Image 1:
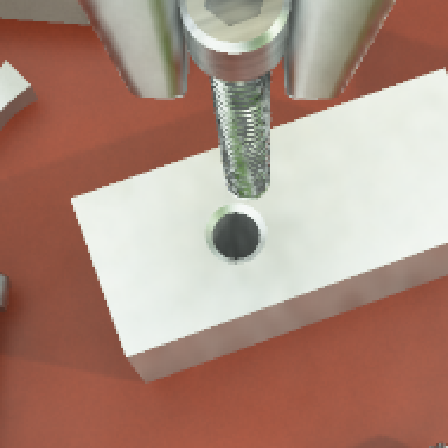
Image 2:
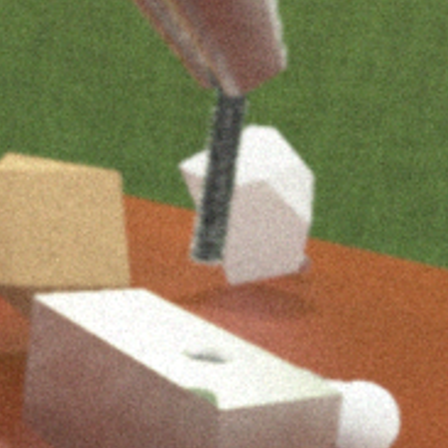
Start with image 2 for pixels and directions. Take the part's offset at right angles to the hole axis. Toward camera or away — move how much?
1.2 mm toward the camera.
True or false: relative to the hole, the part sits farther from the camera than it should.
True
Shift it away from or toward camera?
Toward
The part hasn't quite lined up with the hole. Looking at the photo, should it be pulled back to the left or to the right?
It should be pulled back to the right.
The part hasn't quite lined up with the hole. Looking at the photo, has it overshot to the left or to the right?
It has overshot to the left.
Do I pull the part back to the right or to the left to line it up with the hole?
right
